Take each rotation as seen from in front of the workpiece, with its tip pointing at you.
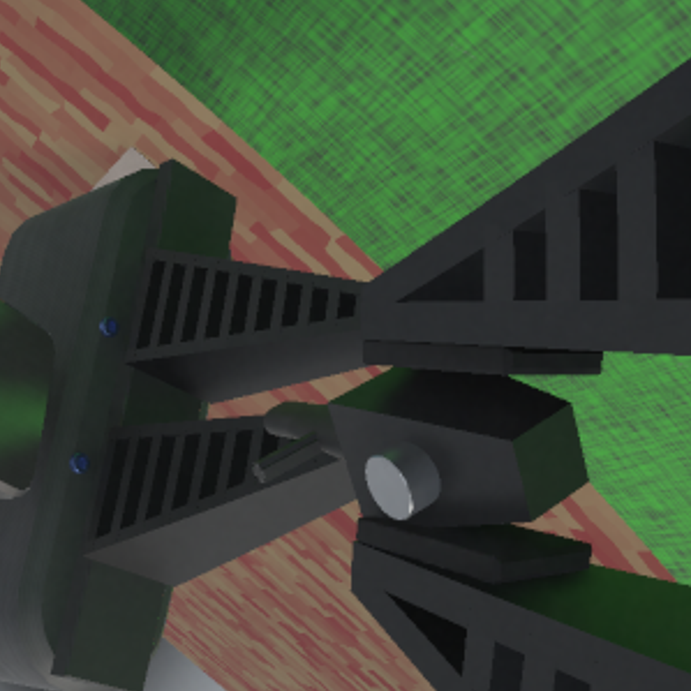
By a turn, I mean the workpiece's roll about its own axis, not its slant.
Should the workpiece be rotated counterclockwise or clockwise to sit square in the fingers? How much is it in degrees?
23° counterclockwise
